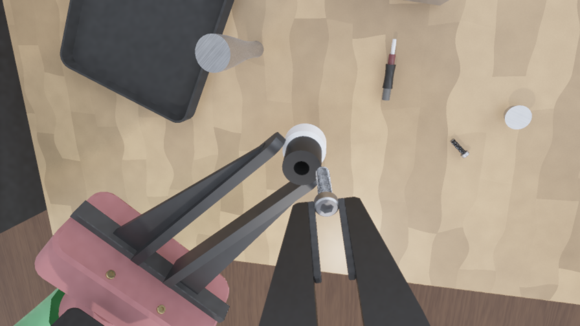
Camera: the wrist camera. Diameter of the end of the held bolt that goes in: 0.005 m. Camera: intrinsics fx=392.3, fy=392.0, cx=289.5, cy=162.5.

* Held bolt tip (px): [322, 172]
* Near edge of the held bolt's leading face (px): [323, 166]
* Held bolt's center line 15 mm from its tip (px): [325, 196]
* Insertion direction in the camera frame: [0.10, -0.46, 0.88]
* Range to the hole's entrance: 14.5 cm
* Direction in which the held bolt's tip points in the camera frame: [0.01, -0.52, 0.85]
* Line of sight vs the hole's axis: 28°
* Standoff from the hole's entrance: 2.9 mm
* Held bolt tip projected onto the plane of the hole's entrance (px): [322, 168]

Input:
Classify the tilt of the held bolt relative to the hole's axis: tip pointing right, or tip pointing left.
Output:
Left

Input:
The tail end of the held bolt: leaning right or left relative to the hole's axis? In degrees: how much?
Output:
5° right

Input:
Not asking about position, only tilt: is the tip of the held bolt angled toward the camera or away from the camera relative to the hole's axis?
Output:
Toward

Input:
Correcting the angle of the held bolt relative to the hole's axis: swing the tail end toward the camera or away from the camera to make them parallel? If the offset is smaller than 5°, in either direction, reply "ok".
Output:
ok

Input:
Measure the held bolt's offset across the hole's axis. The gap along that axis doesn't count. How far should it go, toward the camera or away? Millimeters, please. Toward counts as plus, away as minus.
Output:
-0.9 mm

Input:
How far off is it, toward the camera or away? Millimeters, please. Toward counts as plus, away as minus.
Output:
+0.9 mm
